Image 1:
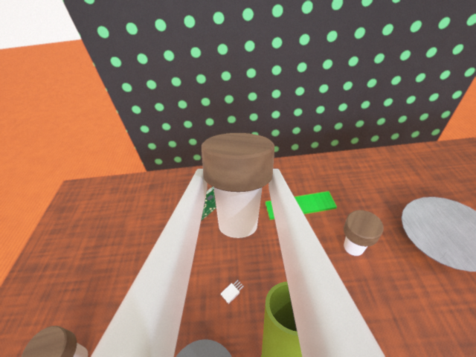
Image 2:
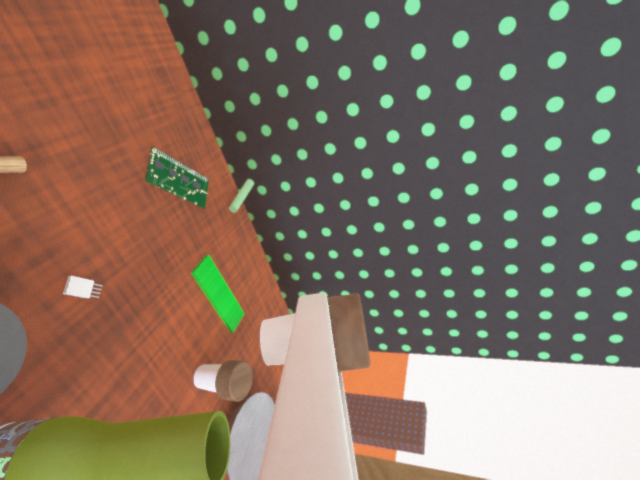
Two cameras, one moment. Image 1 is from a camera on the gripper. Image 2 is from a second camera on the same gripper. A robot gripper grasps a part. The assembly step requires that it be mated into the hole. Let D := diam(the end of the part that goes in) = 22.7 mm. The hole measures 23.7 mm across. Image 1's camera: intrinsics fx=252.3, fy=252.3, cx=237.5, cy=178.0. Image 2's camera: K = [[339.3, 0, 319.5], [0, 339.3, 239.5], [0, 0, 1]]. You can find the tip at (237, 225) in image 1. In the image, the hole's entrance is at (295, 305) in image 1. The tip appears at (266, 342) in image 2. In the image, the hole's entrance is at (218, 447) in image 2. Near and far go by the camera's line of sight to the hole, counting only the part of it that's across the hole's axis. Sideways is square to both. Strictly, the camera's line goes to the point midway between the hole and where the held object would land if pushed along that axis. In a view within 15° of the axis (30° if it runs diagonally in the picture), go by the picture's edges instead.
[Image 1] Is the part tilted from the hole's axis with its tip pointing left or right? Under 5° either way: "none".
none
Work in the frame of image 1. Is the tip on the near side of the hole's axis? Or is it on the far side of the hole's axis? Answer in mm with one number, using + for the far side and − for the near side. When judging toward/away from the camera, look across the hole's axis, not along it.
25
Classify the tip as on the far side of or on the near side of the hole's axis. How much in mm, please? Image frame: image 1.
Far side, 25 mm
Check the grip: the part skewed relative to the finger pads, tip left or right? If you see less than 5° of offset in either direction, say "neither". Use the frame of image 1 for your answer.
neither
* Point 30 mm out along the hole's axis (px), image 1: (303, 255)
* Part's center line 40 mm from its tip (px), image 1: (237, 152)
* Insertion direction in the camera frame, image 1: [0.00, 0.89, 0.45]
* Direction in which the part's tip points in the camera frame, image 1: [0.00, 0.89, 0.45]
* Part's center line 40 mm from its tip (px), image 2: (355, 330)
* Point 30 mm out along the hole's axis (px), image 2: (289, 440)
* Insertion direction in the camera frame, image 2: [-0.99, 0.15, 0.08]
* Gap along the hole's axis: 23 mm
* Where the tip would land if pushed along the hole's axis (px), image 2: (217, 348)
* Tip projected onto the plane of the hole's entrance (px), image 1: (237, 258)
